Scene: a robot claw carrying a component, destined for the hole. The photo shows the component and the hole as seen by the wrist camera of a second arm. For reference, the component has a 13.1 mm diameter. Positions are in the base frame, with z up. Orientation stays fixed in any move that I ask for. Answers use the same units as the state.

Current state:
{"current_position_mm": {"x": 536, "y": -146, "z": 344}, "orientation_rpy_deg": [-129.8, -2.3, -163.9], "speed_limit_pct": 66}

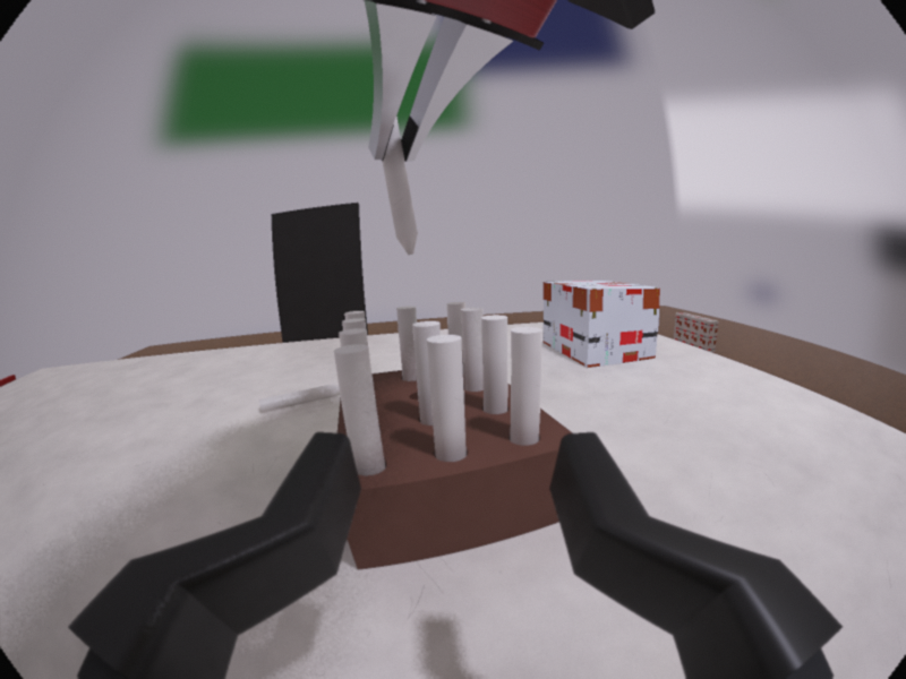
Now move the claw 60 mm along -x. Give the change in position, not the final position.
{"x": -60, "y": 0, "z": 0}
